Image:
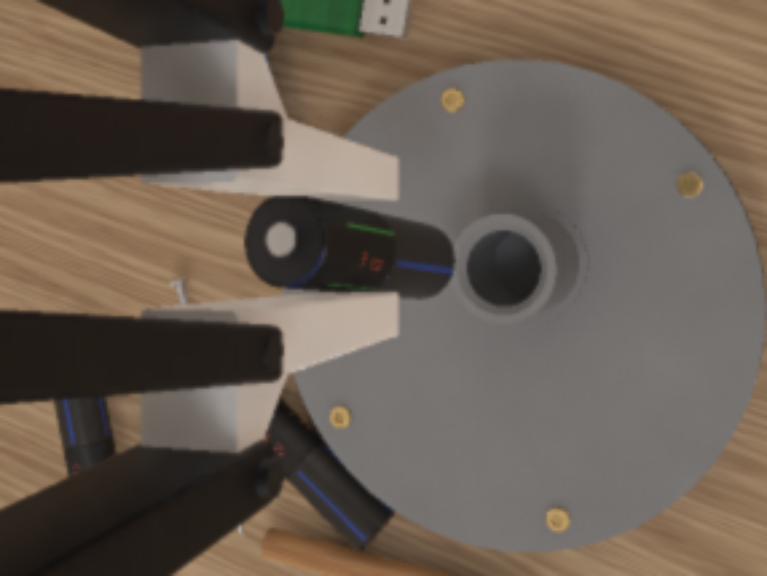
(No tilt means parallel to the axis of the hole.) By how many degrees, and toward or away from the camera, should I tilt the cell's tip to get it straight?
3.9 degrees, away from the camera.
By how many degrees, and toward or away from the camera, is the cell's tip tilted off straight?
3.9 degrees, toward the camera.
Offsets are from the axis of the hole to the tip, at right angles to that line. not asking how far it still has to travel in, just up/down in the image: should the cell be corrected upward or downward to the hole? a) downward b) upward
a
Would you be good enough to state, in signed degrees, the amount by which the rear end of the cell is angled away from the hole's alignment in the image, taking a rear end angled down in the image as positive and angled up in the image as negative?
-7.4°
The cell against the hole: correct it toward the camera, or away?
toward the camera
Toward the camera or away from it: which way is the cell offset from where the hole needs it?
Away
